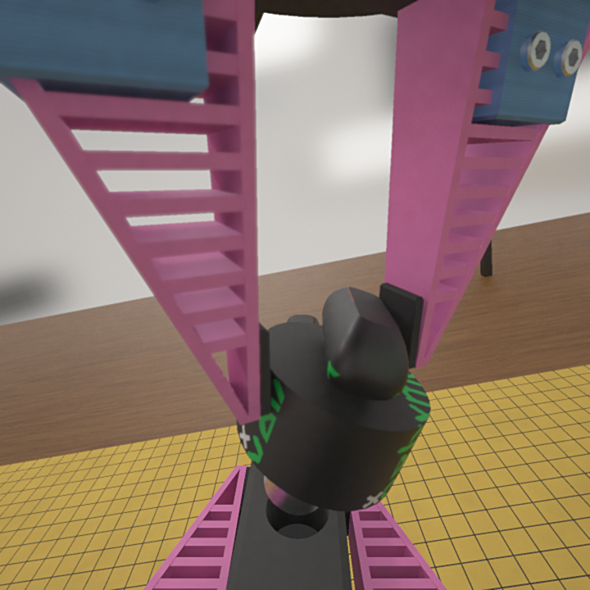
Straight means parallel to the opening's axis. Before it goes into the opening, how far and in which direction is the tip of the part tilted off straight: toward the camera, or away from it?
2° toward the camera

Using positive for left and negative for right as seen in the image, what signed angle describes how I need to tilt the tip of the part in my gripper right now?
-19°

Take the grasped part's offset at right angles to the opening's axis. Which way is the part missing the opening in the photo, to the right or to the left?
It's missing it to the left.

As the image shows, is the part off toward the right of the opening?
No

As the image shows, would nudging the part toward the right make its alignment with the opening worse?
No

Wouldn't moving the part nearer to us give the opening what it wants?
No

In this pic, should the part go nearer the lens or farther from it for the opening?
Farther

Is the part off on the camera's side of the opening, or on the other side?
the camera's side
